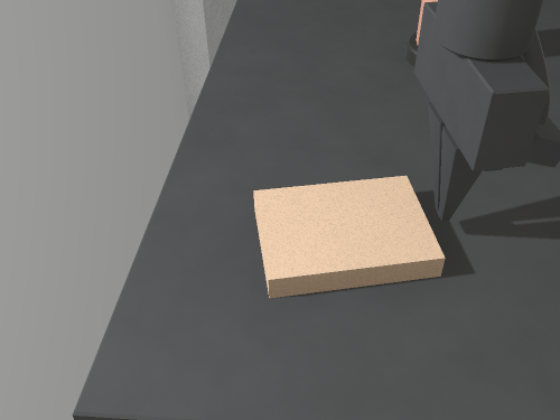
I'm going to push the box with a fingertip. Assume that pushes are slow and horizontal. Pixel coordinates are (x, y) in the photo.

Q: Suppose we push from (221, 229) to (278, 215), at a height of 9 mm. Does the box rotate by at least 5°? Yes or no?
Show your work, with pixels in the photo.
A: In the photo, it goes mostly right.
The center of mass is at (343, 231).
The push's line passes above the center of mass.
Pushing right, above the center of mass, turns it clockwise.
Answer: Yes
